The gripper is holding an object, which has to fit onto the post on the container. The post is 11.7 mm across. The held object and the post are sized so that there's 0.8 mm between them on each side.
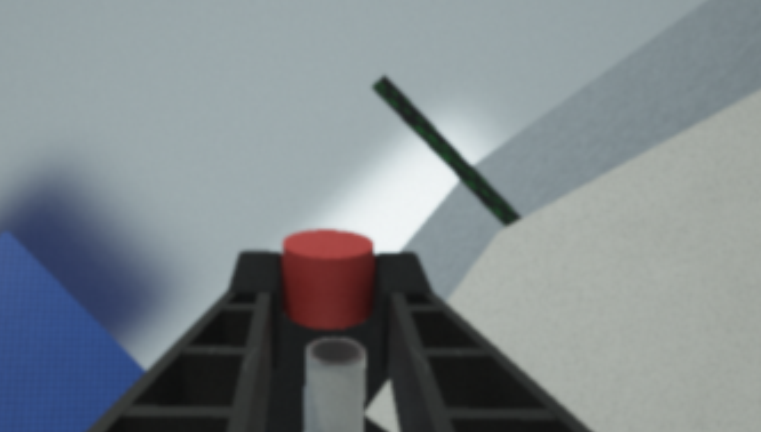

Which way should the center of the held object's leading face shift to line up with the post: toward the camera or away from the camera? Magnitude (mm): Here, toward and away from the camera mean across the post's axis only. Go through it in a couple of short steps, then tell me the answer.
Leading end at (327, 309), post at (335, 350)
Gap along the axis ≈ 9.2 mm
Pushed straight on, it lands at (327, 353)
Its miss has a component of 3.1 px toward the camera
Scale that way ≈ 2.4 px/mm
Offset = 3.1 / 2.4 = 1.3 mm
=> Away, 1.3 mm

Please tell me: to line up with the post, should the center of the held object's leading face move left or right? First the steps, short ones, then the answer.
Leading end at (327, 309), post at (335, 350)
Gap along the axis ≈ 9.2 mm
Pushed straight on, it lands at (327, 353)
Its miss has a component of 8.7 px left
Scale that way ≈ 5.12 px/mm
Offset = 8.7 / 5.12 = 1.7 mm
=> Right

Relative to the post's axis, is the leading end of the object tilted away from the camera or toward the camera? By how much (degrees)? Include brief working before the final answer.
If it were straight, the object would be seen about 66° from end-on
It's seen about 66° from end-on
Its tail end leans 66 - 66 = 0°
=> 0 deg
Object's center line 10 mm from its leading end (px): (328, 260)
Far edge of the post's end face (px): (335, 337)
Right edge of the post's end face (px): (365, 351)
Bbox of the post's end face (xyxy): [306, 337, 365, 365]
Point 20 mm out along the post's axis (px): (337, 254)
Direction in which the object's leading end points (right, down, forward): [0.00, 0.96, 0.28]
